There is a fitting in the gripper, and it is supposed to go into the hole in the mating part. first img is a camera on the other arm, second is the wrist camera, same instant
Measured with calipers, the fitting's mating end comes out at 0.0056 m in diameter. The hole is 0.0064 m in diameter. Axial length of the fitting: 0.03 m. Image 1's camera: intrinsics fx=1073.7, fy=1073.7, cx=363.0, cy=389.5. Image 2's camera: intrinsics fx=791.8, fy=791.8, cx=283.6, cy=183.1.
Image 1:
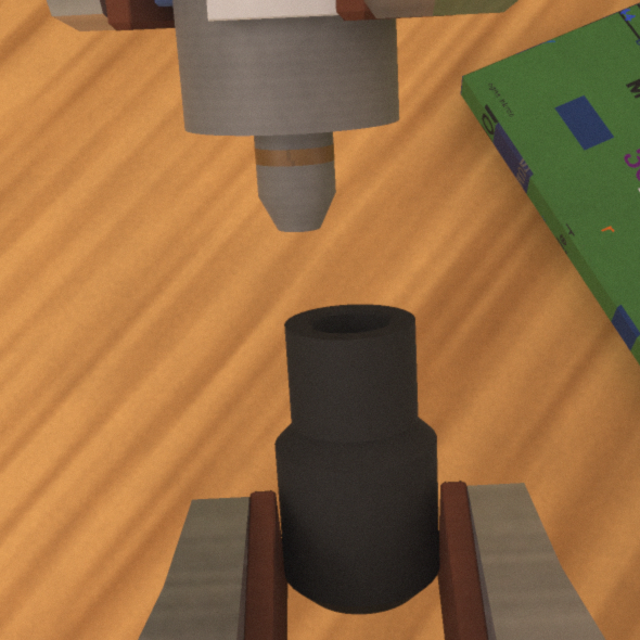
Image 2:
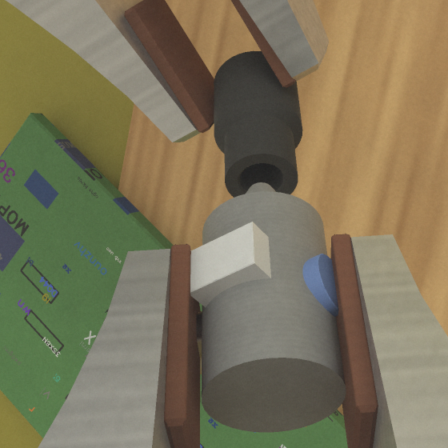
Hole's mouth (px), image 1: (349, 321)
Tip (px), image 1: (299, 228)
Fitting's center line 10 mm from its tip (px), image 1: (290, 84)
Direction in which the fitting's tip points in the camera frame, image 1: [0.04, 0.94, 0.33]
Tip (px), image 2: (260, 190)
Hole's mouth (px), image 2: (261, 180)
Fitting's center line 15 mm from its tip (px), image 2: (266, 283)
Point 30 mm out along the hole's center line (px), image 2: (273, 361)
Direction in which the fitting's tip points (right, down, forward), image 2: [-0.07, -0.71, 0.70]
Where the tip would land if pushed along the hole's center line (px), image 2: (257, 145)
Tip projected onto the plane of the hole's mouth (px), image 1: (306, 345)

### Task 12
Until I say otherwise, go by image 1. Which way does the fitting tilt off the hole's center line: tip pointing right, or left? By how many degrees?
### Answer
0 degrees

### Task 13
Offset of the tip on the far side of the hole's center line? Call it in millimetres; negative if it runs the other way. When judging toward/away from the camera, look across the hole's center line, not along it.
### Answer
-6.0

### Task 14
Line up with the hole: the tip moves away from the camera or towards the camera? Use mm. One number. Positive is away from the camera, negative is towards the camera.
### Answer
6.0

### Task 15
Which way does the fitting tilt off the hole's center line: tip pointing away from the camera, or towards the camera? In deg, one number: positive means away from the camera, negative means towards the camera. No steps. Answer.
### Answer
0
